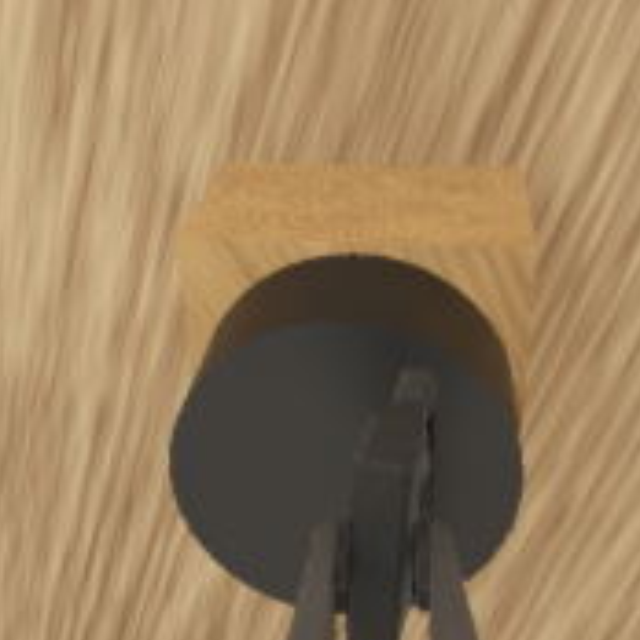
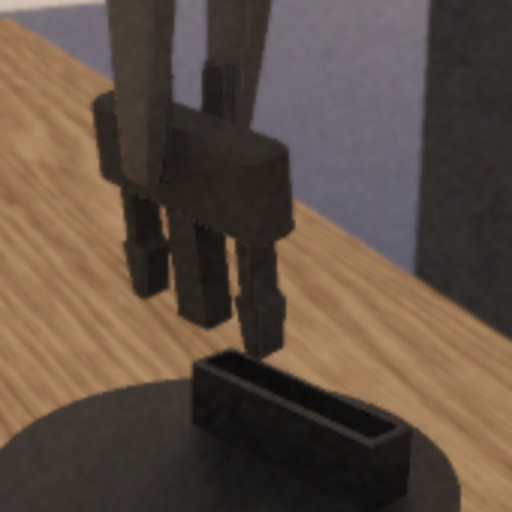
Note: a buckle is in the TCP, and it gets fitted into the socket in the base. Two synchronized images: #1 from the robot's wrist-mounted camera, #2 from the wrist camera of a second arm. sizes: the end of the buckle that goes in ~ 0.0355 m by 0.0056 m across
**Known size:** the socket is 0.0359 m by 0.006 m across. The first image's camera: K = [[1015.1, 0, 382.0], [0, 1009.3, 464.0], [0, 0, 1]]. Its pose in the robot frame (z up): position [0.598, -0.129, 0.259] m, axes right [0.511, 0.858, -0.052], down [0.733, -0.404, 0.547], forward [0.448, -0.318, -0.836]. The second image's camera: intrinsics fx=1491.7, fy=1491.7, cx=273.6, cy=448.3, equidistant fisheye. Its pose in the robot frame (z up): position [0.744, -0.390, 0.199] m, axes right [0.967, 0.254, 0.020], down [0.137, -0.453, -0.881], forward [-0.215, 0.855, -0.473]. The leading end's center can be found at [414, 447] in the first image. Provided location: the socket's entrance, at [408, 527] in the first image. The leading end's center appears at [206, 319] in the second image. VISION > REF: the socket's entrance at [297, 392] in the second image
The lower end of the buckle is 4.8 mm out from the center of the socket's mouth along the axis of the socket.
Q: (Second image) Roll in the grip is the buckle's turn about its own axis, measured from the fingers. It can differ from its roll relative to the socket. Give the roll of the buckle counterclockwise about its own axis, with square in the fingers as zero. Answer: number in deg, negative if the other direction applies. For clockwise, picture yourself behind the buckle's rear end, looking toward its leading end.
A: -3
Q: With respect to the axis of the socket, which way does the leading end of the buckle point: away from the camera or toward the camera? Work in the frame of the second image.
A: Away
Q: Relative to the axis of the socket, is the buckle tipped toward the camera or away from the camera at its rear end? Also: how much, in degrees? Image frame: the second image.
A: Toward, 7 deg
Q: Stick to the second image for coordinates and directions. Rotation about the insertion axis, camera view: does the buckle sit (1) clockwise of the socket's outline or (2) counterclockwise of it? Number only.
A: 1
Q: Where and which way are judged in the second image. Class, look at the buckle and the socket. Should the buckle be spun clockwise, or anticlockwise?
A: anticlockwise
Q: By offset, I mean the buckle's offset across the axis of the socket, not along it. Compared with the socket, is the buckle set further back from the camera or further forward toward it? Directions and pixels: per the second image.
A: Further back
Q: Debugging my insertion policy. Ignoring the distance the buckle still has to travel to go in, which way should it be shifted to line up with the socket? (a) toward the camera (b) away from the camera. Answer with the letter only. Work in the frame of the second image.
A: a
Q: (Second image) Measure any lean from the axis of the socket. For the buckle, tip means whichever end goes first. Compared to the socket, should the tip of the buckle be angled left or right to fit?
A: Left.
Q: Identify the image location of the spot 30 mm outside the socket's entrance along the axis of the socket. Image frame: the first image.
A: [403, 632]
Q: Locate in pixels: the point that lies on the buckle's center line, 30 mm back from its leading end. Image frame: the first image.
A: [381, 551]
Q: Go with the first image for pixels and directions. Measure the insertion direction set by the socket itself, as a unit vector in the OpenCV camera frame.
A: [0.05, -0.55, 0.84]
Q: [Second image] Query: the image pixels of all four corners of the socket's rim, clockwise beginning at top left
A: [202, 360], [230, 350], [400, 426], [372, 439]
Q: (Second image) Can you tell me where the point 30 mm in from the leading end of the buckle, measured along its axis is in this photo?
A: [187, 146]
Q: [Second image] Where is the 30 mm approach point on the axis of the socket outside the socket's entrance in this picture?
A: [302, 203]
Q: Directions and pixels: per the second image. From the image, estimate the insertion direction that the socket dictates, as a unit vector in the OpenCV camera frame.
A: [-0.02, 0.88, 0.47]
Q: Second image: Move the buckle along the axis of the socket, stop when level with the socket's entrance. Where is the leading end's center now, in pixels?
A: [206, 346]
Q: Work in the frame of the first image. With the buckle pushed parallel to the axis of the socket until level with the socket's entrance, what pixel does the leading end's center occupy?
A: [415, 433]
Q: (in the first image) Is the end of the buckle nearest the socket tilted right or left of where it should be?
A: right
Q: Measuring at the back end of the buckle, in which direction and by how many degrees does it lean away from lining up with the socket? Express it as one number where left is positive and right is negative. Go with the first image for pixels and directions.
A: +8°
